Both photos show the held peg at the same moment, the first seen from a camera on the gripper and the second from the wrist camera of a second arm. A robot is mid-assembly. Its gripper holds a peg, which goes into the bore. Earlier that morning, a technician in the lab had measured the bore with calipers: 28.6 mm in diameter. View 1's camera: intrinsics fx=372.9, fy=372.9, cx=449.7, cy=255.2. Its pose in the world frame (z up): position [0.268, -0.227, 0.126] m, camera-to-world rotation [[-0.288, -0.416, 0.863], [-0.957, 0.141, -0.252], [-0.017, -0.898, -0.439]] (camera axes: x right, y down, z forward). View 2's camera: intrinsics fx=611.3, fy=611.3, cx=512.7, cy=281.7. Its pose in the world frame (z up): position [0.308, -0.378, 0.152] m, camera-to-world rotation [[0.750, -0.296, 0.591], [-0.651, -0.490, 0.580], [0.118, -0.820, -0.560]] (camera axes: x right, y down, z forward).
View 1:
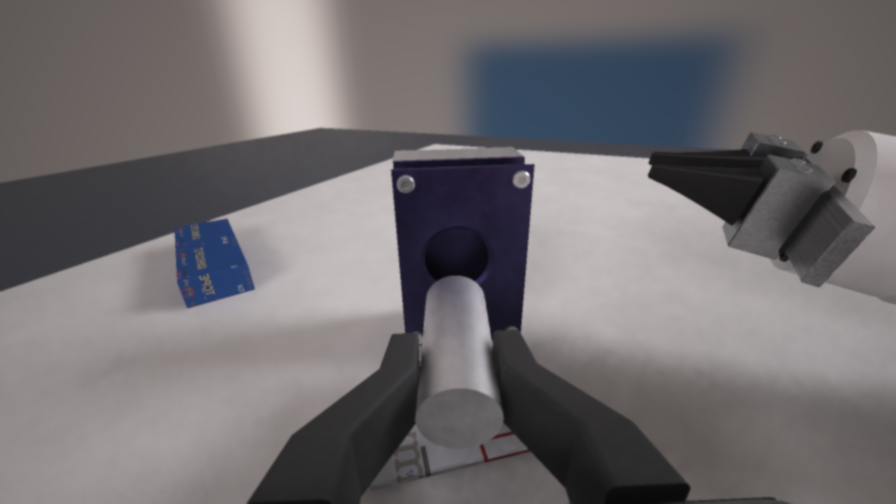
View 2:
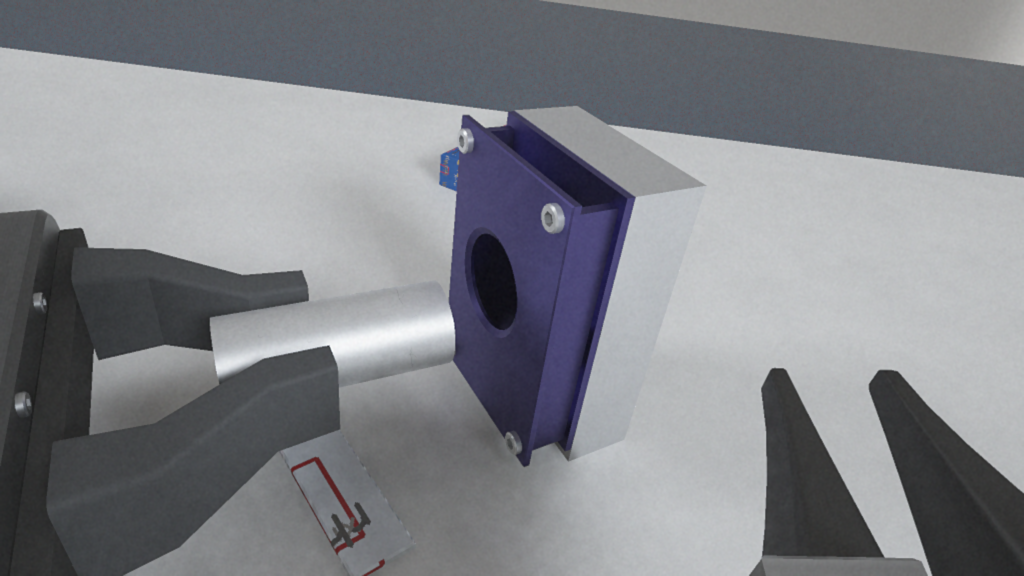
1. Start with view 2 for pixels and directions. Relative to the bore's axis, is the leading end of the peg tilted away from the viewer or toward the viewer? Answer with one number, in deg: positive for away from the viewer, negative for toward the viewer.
-4
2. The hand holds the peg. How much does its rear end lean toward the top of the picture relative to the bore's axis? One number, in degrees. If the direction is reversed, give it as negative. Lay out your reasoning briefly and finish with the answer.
Leading end at (440, 321)
50 mm back along its center line: (258, 357)
If it were straight, that would be at (260, 364)
The difference has a component of 7.1 px toward the top of the picture
At about 3.87 px/mm, that's 7.1 / 3.87 = 1.8 mm
Its rear end leans asin(1.8 / 50) = 2° that way, so its leading end points toward the bottom of the picture
=> 2
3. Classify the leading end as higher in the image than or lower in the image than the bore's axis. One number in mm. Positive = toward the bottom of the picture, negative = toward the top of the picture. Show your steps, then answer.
Leading end at (440, 321), bore at (489, 282)
Gap along the axis ≈ 13.6 mm
Pushed straight in, it lands at (481, 311)
Its miss has a component of 26.6 px toward the bottom of the picture
Scale that way ≈ 3.37 px/mm
Offset = 26.6 / 3.37 = 7.9 mm
=> 7.9
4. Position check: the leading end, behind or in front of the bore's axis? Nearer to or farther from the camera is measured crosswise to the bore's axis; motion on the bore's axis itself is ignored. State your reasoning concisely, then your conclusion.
View 2: leading end at (440, 321), bore at (489, 282)
View 1: leading end at (455, 301), bore at (457, 260)
Let g be the gap along the axis, d the offset away from view 2's camera, and s the offset downward in view 2
s ≈ 7.9 mm
In view 2 it looks 16.3 mm out along the axis: 0.91 g + 0.43 d - 0.01 s = 16.3
In view 1 it looks -4.6 mm across the axis (right is positive): -0.87 d + 0.48 s = -4.6
Solving: g = 13.4 mm, d = 9.6 mm
=> Behind
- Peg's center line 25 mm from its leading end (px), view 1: (456, 339)
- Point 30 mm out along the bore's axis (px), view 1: (465, 296)
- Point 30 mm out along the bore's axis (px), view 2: (389, 304)
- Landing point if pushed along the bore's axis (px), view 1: (452, 284)
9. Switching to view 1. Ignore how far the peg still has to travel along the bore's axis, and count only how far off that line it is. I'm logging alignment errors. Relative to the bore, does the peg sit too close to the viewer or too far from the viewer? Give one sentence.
It sits too far from the viewer.
